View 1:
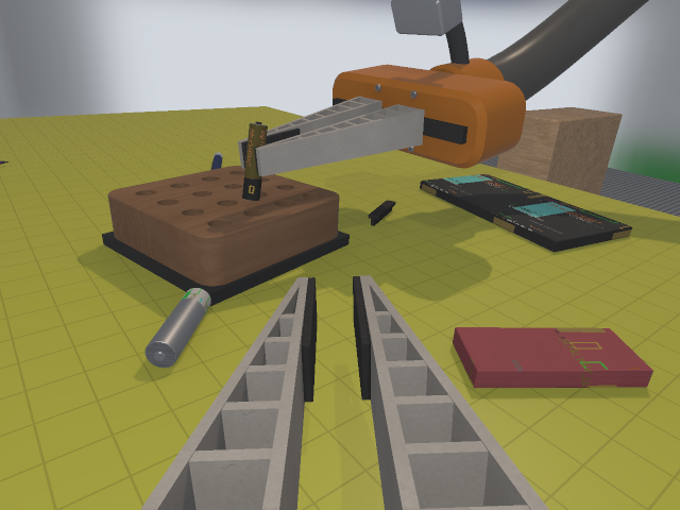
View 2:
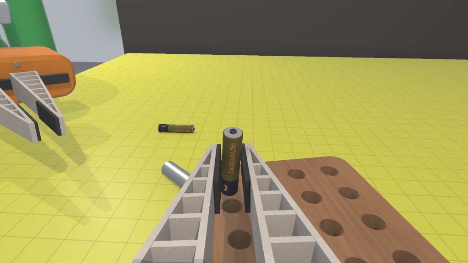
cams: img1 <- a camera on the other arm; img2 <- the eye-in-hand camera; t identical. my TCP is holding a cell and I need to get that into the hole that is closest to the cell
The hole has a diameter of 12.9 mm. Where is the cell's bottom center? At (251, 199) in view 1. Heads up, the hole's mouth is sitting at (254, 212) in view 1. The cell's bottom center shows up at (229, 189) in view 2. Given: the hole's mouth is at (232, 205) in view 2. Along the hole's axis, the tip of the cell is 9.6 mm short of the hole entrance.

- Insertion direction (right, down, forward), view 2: [-0.01, 0.90, 0.44]
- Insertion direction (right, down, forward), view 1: [-0.05, 0.91, 0.41]
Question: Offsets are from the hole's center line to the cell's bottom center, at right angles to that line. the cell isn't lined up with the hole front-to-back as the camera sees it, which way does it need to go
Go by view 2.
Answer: forward, toward the camera
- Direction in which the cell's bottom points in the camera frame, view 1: [-0.15, 0.95, 0.27]
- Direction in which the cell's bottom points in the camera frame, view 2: [-0.06, 0.81, 0.59]
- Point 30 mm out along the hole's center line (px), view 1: (253, 164)
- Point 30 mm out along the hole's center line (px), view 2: (232, 164)
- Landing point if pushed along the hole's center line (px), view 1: (251, 214)
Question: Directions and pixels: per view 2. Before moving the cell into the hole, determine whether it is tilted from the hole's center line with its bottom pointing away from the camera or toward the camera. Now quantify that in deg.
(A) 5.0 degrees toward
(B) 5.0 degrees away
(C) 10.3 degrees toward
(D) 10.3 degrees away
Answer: D
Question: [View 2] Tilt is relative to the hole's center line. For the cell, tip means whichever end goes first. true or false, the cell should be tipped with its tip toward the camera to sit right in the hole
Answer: true
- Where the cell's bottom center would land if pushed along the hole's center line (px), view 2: (229, 201)
